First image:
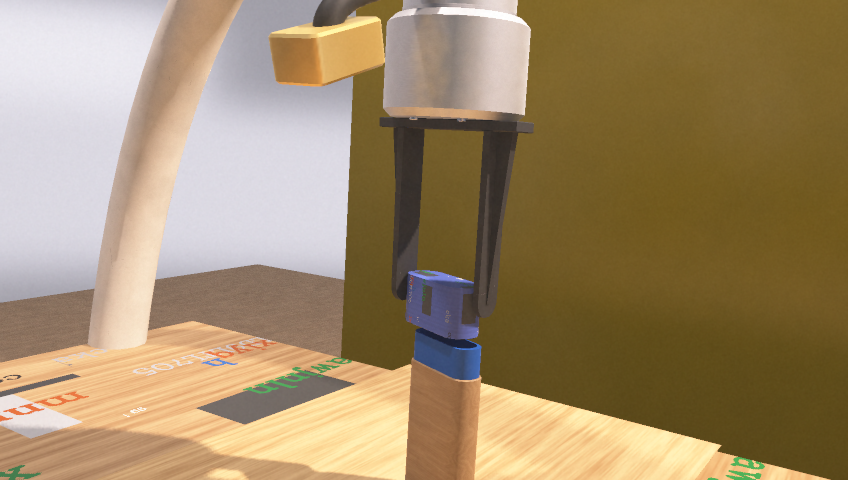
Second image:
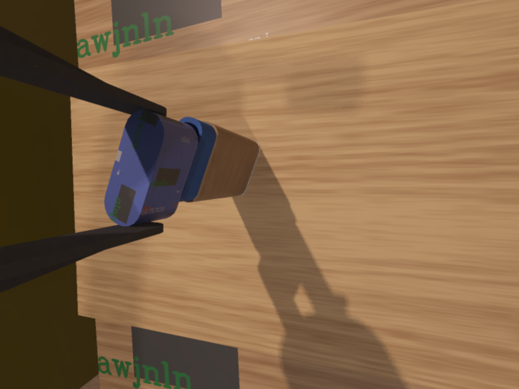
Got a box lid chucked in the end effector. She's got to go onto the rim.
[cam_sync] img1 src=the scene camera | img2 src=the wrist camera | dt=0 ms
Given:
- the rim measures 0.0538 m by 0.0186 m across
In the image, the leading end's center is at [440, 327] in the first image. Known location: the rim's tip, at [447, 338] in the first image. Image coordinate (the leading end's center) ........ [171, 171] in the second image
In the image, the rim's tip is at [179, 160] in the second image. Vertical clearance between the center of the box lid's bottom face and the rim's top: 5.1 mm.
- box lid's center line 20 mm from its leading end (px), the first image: [442, 295]
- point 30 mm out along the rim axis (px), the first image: [450, 289]
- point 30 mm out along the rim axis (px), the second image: [143, 156]
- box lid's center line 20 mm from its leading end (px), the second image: [147, 170]
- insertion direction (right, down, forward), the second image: [0.32, -0.05, 0.95]
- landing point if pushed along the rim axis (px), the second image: [176, 171]
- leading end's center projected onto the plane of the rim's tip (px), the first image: [440, 335]
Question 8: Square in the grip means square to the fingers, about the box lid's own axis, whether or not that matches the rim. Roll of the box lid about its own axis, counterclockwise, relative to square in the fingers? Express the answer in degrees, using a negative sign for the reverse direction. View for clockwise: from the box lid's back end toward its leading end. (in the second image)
-19
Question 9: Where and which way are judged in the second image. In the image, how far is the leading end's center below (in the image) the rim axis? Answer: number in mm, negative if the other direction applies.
7.0
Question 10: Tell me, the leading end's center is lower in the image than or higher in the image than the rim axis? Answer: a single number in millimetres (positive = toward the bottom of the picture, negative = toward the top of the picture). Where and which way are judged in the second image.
7.0
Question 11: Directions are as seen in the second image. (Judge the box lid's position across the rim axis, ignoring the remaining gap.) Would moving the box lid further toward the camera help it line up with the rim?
Yes
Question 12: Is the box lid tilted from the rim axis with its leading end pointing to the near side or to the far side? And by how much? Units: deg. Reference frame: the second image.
0 degrees
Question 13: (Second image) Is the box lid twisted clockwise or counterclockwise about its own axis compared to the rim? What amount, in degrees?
clockwise, 1 degree
